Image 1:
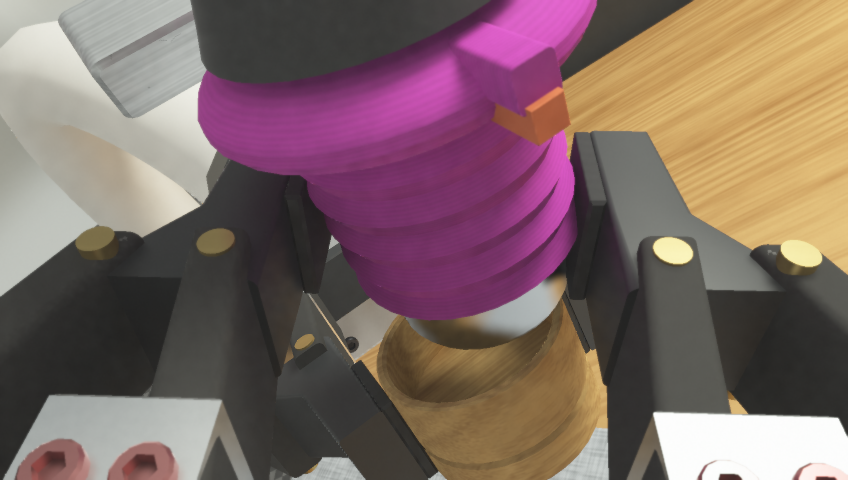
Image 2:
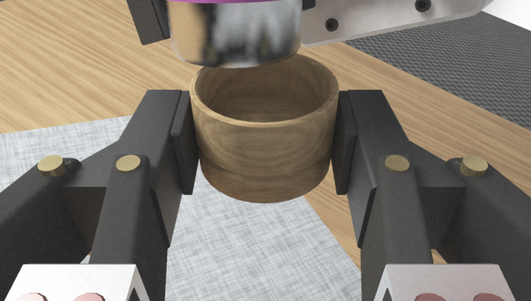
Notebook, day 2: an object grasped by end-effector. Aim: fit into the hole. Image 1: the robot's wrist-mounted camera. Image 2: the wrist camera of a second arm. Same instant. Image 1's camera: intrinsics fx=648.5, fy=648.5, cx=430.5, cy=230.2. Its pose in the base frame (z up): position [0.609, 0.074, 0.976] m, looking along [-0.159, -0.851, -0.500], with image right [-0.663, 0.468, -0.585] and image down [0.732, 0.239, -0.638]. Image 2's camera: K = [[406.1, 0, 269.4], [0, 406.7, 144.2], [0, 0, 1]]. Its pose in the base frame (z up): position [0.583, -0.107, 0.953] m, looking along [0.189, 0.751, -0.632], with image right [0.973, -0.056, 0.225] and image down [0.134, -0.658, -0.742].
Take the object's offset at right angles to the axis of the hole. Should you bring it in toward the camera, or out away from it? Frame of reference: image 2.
In toward the camera
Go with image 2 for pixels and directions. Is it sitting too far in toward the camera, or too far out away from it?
Too far out away from it
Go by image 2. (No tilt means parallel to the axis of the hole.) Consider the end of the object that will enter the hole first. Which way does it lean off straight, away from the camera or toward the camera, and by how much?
Toward the camera, 10.7°
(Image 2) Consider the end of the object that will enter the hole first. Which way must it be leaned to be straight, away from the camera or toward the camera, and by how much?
Away from the camera, 10.7°
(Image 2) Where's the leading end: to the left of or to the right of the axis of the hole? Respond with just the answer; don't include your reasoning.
left
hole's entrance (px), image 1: (465, 328)
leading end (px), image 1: (484, 282)
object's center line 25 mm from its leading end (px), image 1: (442, 175)
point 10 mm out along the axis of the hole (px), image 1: (444, 288)
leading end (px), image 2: (237, 49)
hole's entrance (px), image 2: (264, 82)
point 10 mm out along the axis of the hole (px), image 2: (264, 44)
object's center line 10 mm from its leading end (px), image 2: (235, 6)
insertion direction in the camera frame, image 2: [0.00, 0.78, 0.63]
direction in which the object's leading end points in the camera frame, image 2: [0.01, 0.88, 0.47]
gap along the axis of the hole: 7.7 mm
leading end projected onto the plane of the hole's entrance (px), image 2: (238, 77)
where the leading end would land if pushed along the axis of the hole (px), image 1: (499, 313)
